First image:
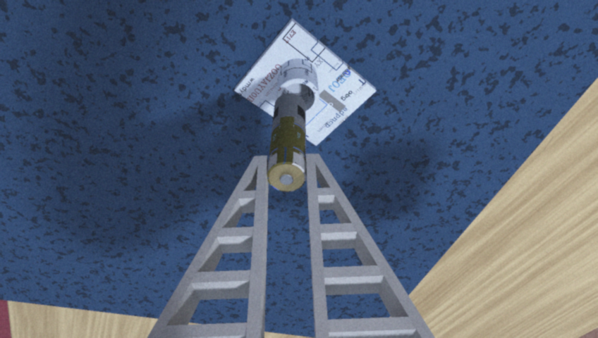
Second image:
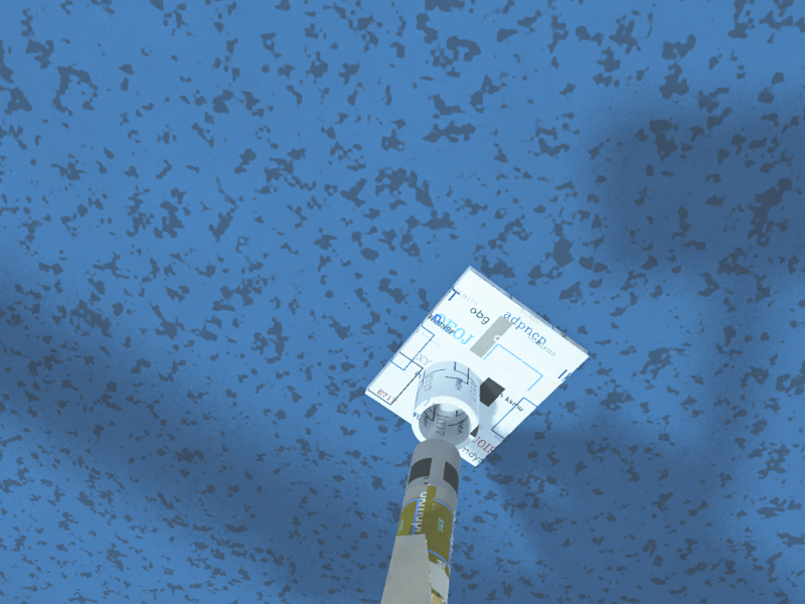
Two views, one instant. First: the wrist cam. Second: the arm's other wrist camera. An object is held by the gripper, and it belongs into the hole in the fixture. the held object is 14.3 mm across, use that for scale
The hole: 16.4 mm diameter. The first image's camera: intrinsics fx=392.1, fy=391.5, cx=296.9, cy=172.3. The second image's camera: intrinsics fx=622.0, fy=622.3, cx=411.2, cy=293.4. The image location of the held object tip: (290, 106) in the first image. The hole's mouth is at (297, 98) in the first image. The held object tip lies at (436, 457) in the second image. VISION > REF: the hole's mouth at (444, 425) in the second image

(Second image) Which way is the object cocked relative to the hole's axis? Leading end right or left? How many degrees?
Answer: right, 1°
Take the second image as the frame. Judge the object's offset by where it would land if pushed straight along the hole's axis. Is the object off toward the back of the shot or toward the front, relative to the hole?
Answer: Toward the back
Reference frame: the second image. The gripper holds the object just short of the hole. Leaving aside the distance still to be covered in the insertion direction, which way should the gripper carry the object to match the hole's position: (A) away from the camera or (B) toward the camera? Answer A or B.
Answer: B
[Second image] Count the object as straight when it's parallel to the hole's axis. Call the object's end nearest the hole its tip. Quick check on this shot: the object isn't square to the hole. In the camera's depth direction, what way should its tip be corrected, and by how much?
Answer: Away from the camera, 2°
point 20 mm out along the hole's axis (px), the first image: (298, 121)
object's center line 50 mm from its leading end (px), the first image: (286, 178)
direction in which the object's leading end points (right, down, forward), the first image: [0.01, -0.64, 0.76]
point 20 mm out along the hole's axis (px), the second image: (440, 468)
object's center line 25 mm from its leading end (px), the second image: (427, 521)
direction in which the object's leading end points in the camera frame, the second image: [0.14, -0.43, 0.89]
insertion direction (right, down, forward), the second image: [0.11, -0.41, 0.90]
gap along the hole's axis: 10 mm
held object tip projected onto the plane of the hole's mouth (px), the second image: (439, 435)
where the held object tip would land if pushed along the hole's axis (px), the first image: (290, 95)
